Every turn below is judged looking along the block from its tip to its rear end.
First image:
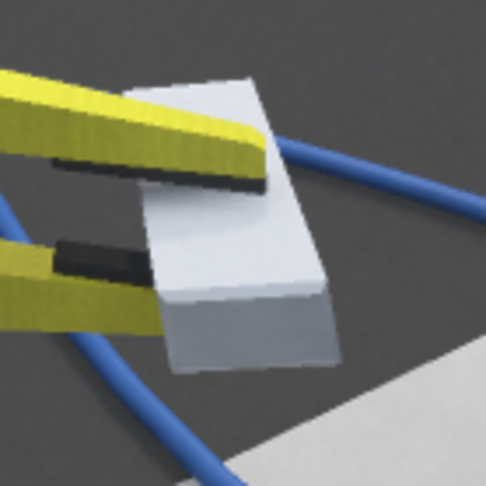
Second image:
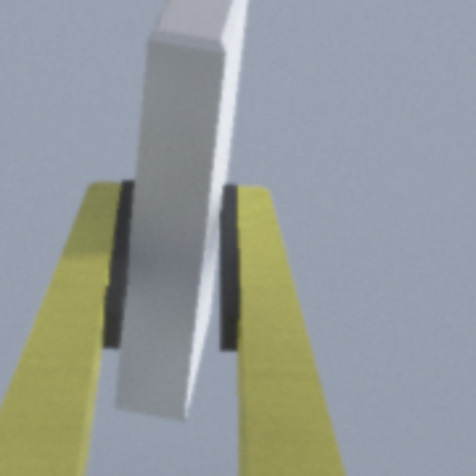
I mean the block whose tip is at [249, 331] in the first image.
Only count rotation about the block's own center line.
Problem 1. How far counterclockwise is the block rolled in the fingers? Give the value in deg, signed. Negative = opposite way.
+9.5
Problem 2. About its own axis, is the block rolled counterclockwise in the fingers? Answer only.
yes
